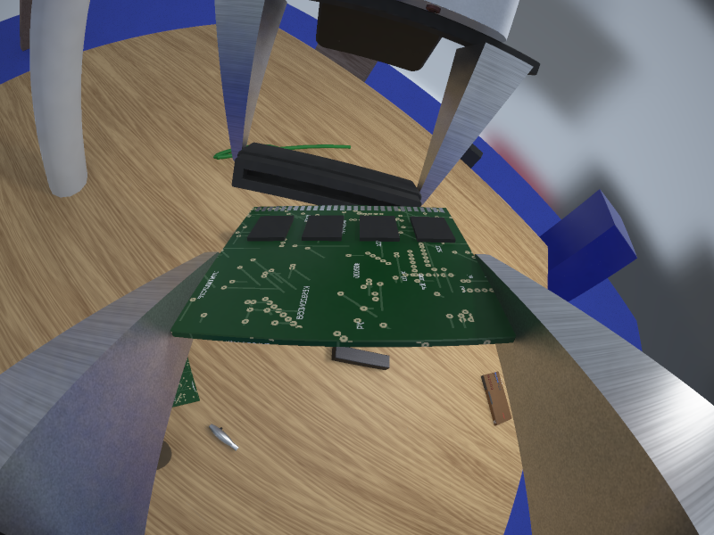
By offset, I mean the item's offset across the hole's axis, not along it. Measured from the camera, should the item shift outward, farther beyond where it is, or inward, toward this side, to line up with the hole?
Outward

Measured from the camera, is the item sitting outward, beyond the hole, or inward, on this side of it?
Inward

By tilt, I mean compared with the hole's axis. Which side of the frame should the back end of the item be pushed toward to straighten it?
Right

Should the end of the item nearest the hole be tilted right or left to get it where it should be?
left

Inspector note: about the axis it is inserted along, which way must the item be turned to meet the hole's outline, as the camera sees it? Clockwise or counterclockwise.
clockwise

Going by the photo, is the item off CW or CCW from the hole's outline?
It's off 15° CCW.

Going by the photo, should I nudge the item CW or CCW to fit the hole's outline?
Nudge it 15° CW.

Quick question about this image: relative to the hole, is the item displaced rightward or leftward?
It's displaced rightward.

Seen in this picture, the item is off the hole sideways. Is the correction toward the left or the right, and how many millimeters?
Toward the left, 8.0 mm

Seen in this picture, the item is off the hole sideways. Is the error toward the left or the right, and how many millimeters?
Toward the right, 8.0 mm
